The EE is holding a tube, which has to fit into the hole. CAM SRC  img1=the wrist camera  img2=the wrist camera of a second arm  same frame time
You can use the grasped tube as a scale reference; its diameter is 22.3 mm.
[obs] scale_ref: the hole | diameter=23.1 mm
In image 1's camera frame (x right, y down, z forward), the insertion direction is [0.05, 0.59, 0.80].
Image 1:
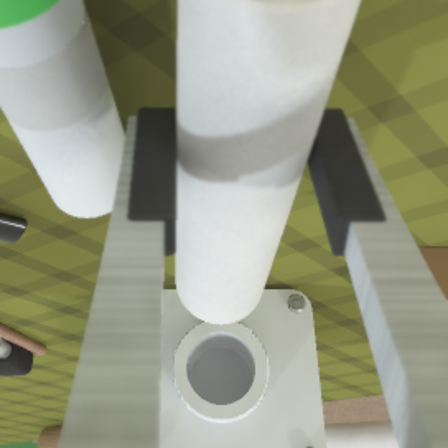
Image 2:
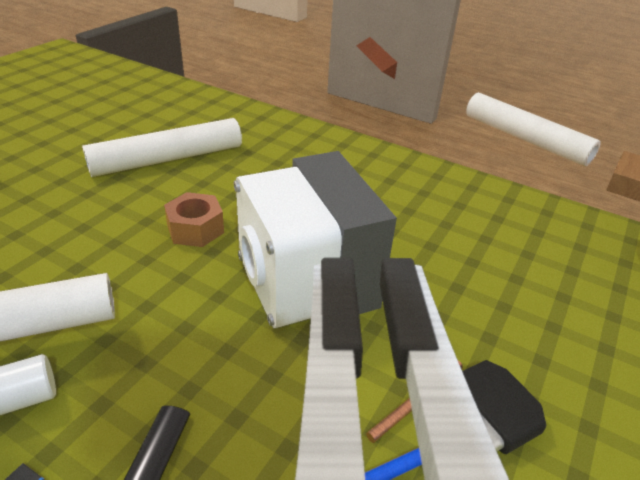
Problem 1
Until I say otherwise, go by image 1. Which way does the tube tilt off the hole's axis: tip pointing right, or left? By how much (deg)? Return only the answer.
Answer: Left, 4°
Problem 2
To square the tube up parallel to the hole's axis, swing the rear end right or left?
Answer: Left
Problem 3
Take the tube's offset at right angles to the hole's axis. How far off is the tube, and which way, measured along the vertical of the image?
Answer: 5 mm toward the top
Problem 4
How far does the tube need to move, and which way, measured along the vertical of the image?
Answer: 5 mm toward the bottom
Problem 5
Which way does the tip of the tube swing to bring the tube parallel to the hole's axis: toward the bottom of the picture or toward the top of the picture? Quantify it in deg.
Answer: 0°
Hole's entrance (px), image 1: (220, 367)
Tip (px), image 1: (219, 279)
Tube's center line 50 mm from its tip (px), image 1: (234, 187)
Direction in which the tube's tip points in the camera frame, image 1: [-0.01, 0.59, 0.81]
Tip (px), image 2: (110, 295)
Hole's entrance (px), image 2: (248, 256)
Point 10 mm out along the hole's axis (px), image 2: (229, 261)
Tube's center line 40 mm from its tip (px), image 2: (19, 312)
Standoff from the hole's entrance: 69 mm
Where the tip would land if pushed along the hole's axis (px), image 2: (248, 263)
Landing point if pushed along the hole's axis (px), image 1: (220, 351)
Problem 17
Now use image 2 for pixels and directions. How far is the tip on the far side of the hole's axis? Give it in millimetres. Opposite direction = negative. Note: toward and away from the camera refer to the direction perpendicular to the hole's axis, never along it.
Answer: 3
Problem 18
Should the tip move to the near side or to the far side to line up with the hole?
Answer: Near side
